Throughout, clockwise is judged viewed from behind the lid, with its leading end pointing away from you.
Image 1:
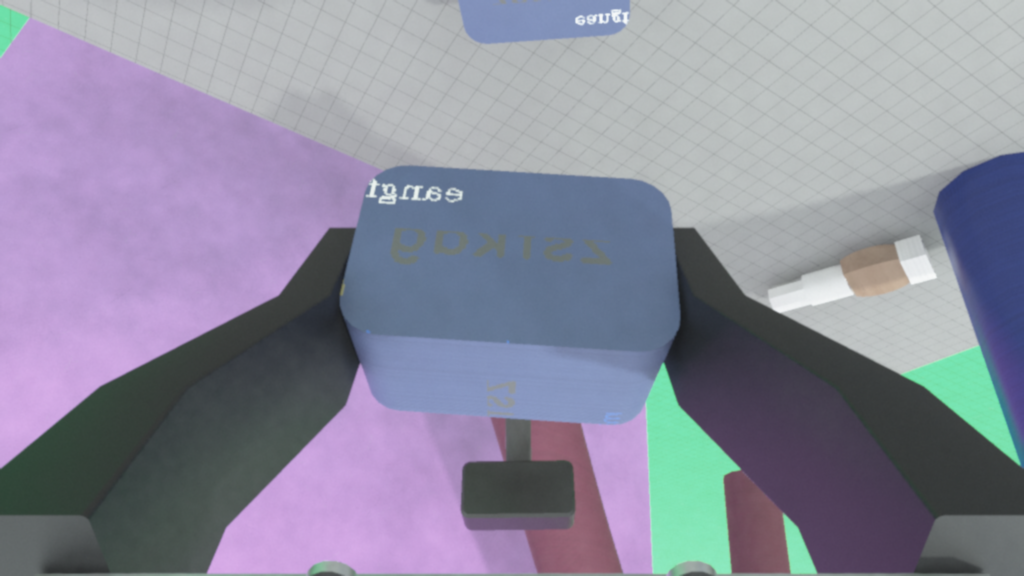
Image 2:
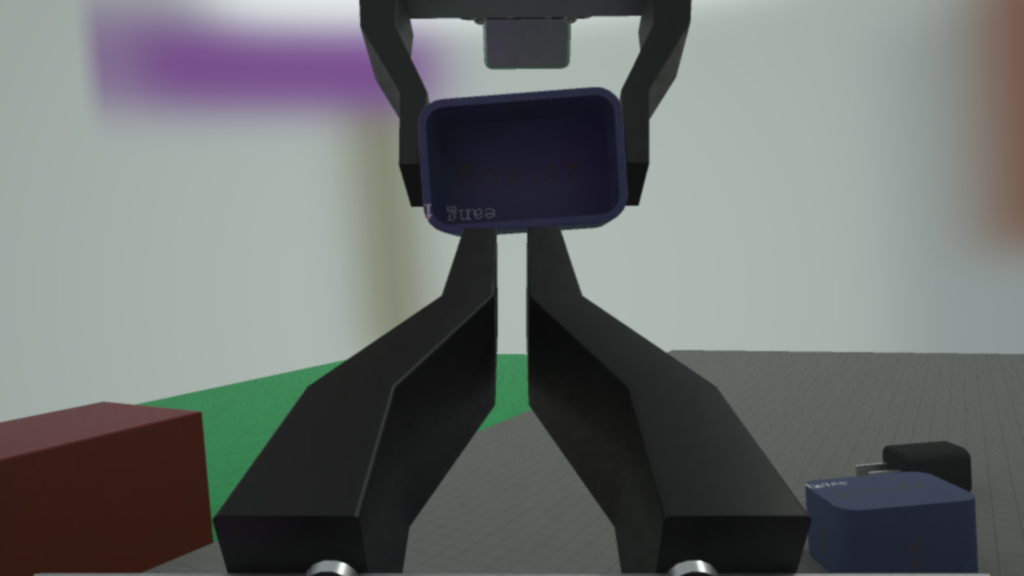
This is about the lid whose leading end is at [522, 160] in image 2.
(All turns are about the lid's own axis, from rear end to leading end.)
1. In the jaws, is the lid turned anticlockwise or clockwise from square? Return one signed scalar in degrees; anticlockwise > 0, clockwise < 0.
-4

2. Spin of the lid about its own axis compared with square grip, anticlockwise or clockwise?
Clockwise

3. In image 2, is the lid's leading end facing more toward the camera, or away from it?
Toward
